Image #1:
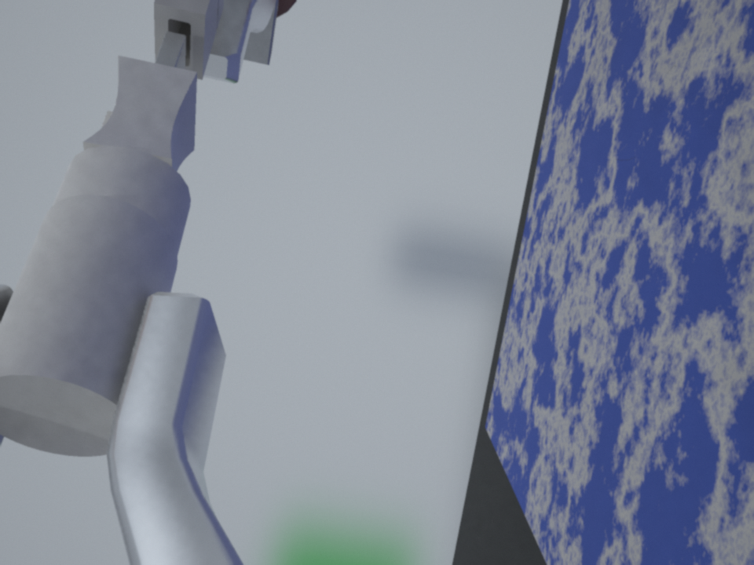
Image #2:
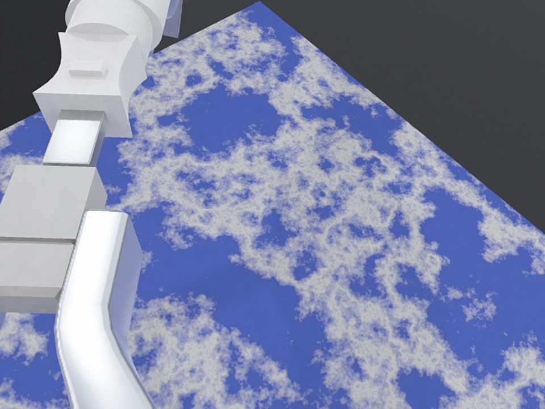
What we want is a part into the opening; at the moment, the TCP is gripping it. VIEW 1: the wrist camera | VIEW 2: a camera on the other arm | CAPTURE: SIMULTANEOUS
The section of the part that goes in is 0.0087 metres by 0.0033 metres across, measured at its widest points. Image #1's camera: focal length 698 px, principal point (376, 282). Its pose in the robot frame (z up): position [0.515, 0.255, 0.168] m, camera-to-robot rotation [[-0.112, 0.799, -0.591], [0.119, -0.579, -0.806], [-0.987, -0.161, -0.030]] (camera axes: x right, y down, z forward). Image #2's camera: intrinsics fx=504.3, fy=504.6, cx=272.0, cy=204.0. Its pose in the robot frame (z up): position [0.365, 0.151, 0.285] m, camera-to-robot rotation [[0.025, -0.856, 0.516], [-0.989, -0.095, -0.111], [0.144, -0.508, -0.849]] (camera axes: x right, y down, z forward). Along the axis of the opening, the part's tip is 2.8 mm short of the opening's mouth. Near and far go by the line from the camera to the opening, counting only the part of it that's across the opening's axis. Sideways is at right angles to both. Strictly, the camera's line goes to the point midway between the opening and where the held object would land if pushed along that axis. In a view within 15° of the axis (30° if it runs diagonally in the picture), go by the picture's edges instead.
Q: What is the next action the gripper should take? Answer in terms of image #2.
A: It's lined up and straight, so guide it straight in.

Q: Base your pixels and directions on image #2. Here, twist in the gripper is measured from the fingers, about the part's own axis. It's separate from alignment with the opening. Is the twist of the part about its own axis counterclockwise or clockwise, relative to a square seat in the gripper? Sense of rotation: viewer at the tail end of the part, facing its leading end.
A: clockwise

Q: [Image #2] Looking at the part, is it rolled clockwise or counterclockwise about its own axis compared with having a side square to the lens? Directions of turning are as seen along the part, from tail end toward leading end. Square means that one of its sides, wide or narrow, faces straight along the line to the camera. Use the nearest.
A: clockwise

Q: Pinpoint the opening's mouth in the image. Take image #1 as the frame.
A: (179, 43)

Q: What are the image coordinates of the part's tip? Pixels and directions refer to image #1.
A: (176, 53)

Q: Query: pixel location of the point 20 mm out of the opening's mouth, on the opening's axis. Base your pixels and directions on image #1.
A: (153, 121)

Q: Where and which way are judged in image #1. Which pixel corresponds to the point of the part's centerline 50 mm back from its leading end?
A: (96, 293)

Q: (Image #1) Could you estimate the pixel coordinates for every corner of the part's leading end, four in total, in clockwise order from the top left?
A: (166, 30), (185, 35), (185, 74), (166, 70)

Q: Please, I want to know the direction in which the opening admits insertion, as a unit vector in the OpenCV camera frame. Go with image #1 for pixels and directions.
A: [0.04, -0.81, 0.58]

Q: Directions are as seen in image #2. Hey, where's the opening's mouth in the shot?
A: (63, 180)

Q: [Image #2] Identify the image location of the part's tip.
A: (67, 168)

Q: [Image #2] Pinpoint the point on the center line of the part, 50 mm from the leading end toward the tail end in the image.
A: (120, 8)

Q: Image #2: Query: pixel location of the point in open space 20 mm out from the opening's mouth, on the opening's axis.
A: (89, 102)

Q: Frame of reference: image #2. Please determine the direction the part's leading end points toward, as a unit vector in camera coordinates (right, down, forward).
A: [-0.02, 0.81, -0.58]

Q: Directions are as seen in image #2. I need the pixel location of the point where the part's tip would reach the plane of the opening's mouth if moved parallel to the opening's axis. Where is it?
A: (63, 180)

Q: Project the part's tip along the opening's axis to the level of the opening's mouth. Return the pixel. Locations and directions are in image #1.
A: (179, 43)
